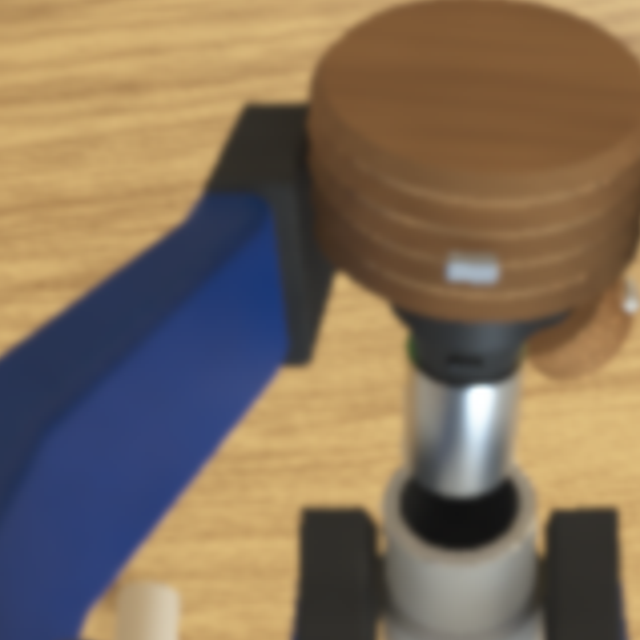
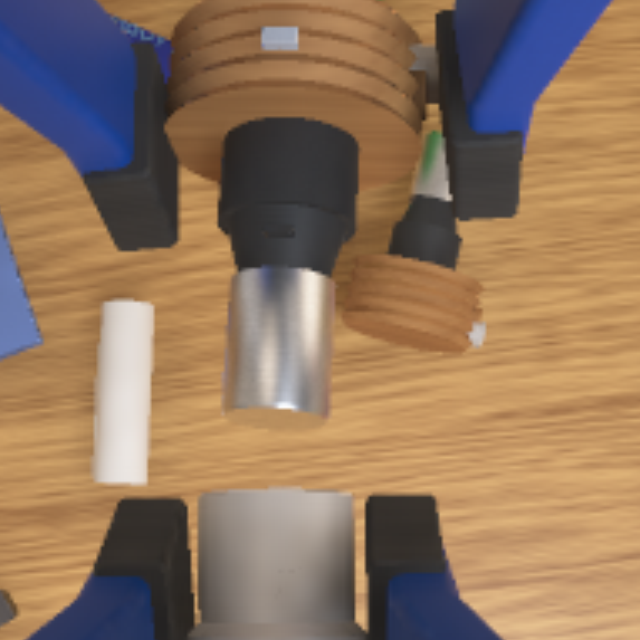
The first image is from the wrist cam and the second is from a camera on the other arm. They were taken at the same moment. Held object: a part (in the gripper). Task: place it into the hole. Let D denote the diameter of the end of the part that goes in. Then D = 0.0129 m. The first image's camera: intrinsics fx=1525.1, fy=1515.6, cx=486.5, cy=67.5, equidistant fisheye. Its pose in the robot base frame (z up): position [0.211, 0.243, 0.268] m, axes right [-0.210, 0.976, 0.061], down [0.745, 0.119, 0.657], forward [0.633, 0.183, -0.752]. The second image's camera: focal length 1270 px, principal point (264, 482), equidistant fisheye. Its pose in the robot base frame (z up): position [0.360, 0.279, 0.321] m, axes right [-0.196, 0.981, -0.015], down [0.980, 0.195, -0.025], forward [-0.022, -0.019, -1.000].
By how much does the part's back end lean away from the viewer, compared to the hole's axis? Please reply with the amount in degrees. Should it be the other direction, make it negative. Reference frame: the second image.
5

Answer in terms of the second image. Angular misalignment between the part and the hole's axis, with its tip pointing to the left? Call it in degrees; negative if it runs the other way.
4
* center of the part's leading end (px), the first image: (458, 455)
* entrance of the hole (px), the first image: (459, 502)
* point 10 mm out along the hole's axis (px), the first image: (458, 451)
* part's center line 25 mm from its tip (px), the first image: (470, 289)
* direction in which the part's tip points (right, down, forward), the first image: [-0.06, 0.84, 0.54]
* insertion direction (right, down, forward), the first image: [0.00, 0.79, 0.61]
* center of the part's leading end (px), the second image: (275, 419)
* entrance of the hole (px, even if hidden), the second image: (275, 494)
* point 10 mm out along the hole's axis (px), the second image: (274, 409)
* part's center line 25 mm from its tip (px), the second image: (286, 222)
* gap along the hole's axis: 9 mm
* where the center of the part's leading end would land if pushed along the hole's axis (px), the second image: (275, 494)
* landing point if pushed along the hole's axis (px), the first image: (459, 500)
